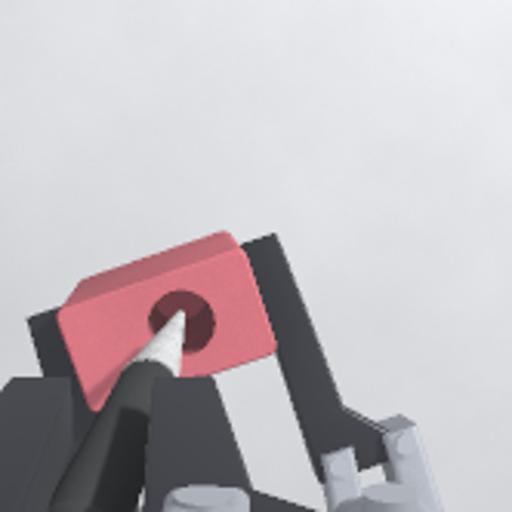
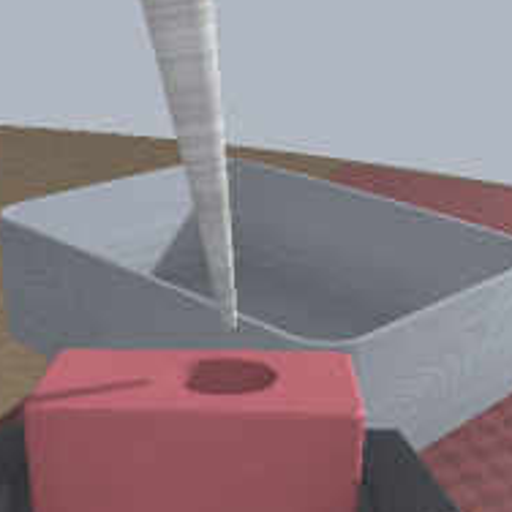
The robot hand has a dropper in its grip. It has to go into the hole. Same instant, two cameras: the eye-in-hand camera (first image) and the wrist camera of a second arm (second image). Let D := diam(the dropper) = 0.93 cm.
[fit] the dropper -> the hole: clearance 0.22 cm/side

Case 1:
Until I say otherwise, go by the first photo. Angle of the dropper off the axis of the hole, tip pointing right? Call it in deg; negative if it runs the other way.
6

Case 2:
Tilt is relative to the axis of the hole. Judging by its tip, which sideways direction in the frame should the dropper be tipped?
Left

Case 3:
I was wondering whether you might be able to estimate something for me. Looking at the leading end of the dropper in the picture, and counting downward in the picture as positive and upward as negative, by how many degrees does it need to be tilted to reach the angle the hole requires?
+5°

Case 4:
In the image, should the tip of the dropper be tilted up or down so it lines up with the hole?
down

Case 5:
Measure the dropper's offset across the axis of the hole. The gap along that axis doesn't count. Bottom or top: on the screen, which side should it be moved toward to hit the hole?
bottom

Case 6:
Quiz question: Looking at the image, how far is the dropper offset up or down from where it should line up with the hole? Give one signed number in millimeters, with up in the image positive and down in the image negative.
+2.6 mm
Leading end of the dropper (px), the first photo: (180, 315)
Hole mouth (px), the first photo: (181, 323)
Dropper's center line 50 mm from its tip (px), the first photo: (146, 390)
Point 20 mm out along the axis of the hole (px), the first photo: (182, 340)
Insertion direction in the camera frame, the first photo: [0.12, -0.20, 0.97]
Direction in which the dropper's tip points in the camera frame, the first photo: [0.23, -0.27, 0.93]
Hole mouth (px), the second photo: (224, 375)
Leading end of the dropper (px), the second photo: (229, 325)
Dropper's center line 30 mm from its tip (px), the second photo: (193, 95)
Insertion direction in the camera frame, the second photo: [0.04, 0.93, 0.38]
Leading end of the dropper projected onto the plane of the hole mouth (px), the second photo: (230, 369)
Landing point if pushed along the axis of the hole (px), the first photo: (180, 310)
